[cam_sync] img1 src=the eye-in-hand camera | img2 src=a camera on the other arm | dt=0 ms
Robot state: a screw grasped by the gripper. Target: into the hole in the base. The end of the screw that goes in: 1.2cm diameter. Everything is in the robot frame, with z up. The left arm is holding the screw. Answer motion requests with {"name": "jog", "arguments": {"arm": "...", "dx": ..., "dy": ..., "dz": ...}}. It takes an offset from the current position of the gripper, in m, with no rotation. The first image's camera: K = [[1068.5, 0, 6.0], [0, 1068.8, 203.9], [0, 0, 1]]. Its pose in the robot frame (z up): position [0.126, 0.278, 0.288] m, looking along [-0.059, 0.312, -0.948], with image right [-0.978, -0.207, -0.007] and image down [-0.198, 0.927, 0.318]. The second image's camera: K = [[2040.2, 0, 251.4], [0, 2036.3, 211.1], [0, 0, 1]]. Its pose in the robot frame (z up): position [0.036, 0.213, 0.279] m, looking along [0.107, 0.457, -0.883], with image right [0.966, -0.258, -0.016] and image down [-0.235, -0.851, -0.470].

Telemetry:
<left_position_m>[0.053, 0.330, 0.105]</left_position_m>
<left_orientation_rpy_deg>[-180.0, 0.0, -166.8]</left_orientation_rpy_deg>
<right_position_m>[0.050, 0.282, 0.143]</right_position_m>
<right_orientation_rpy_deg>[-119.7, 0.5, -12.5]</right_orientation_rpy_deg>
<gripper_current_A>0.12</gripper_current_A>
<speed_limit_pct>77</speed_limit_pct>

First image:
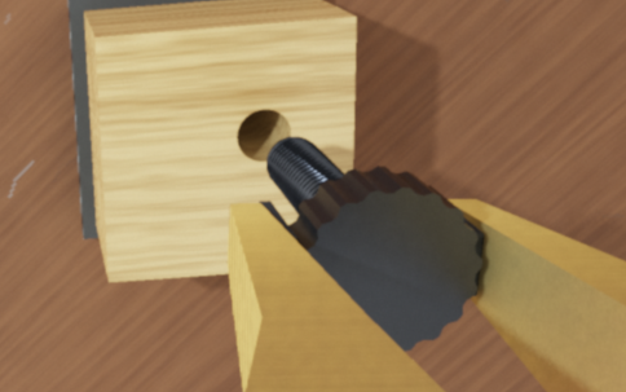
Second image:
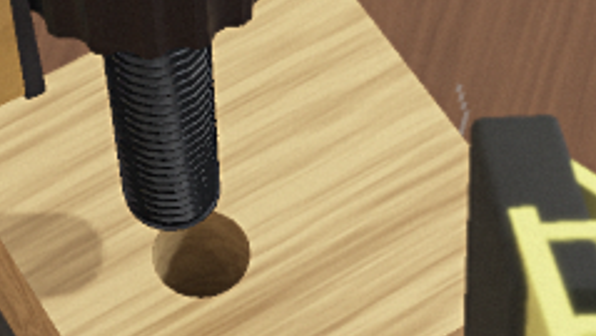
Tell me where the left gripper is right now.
[0.053, 0.330, 0.105]
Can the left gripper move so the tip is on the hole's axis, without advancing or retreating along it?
{"name": "jog", "arguments": {"arm": "left", "dx": 0.003, "dy": -0.001, "dz": 0.000}}
